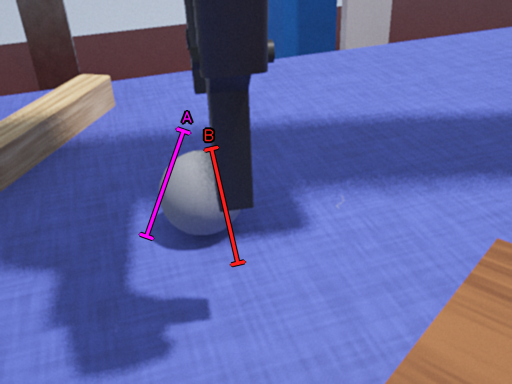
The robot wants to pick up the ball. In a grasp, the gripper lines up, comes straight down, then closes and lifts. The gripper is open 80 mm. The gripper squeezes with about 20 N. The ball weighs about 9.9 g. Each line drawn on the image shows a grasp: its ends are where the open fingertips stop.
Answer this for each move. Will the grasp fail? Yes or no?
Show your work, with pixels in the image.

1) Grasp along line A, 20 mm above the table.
Open fingertips: (146, 236) and (183, 131)
Way in: clear.
The fingers overlap it by 8 mm from their tips.
They meet a corner or a slope.
That's too steep for friction to hold.
Answer: Yes
